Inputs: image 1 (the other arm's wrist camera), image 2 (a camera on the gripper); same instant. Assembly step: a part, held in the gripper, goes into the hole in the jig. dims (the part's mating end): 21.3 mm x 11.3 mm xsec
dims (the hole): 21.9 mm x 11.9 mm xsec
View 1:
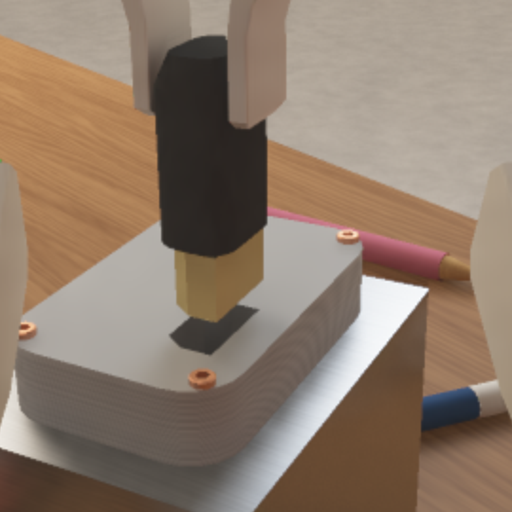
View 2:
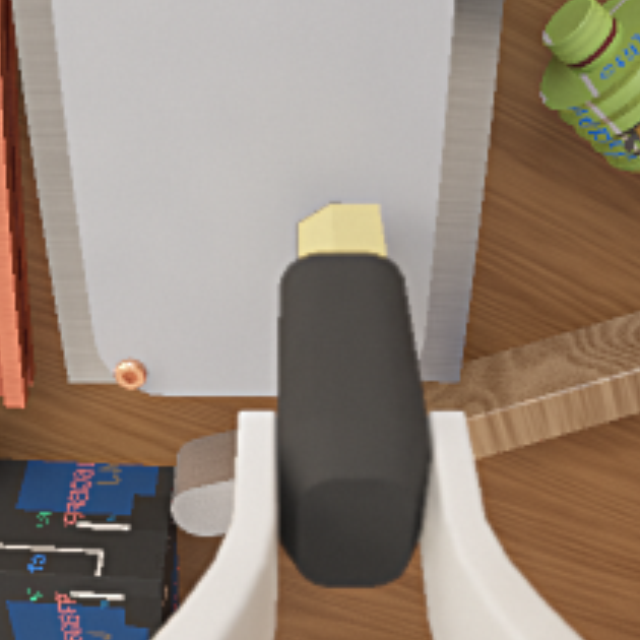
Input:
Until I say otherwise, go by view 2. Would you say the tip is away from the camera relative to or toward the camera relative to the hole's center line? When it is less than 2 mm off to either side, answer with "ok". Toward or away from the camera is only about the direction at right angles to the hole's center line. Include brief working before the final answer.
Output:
View 2: tip at (336, 266), hole at (335, 265)
View 1: tip at (217, 295), hole at (211, 325)
Let g be the gap along the axis, d the offset away from view 2's camera, and s the offset to the right in view 2
s ≈ 0.1 mm
In view 2 it looks 0.1 mm out along the axis: 0.53 g + 0.85 d = 0.1
In view 1 it looks 6.2 mm out along the axis: 0.88 g - 0.44 d - 0.2 s = 6.2
Solving: g = 5.4 mm, d = -3.3 mm
Final answer: Toward
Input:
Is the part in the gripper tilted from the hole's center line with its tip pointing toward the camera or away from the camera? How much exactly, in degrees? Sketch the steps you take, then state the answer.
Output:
If it were straight, the part would be seen about 32° from end-on
It's seen about 32° from end-on
Its back end leans 32 - 32 = 0°
Final answer: 0 degrees
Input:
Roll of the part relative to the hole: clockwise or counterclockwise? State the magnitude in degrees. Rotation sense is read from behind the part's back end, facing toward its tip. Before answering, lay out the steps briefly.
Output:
Across its tip, its midline runs from (298, 266) to (374, 266)
Matched to the hole, that would run from (298, 266) to (374, 266)
So it's rolled about 0°
Final answer: 0 degrees
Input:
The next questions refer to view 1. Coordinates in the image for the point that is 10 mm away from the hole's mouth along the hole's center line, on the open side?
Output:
(209, 282)
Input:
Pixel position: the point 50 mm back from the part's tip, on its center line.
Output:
(210, 64)
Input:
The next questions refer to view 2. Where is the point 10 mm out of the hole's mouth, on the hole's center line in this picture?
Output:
(338, 302)
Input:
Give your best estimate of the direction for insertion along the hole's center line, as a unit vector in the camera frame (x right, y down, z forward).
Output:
[0.00, -0.68, 0.73]
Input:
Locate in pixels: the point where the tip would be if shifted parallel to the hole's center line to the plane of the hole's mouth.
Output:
(335, 247)
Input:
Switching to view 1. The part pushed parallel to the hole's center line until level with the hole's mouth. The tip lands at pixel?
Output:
(218, 318)
